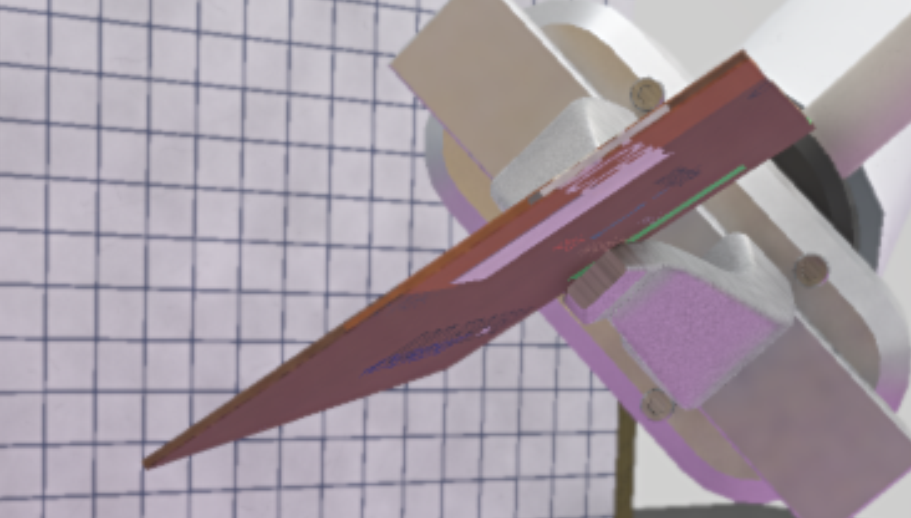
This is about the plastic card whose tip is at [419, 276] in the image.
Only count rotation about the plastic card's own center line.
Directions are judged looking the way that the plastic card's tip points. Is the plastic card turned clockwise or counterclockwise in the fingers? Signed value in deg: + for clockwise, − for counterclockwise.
-9.8
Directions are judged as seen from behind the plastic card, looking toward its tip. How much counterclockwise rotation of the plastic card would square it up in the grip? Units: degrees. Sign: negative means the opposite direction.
-9.8
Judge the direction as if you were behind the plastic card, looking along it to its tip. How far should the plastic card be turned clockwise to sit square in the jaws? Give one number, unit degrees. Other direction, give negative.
9.8
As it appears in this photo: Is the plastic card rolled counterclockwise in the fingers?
no
